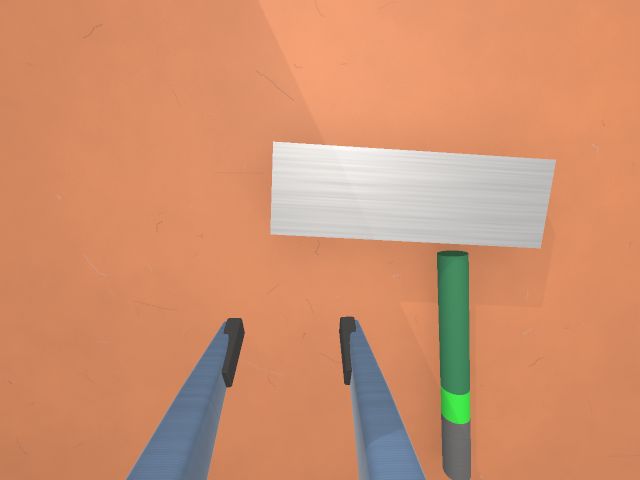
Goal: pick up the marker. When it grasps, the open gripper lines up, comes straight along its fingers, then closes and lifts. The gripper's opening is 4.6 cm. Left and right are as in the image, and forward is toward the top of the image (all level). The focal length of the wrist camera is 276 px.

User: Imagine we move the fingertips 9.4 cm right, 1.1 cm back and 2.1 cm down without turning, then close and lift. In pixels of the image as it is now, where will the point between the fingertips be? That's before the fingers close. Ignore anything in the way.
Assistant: (458, 323)

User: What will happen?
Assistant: It's held firmly, and lifts cleanly.
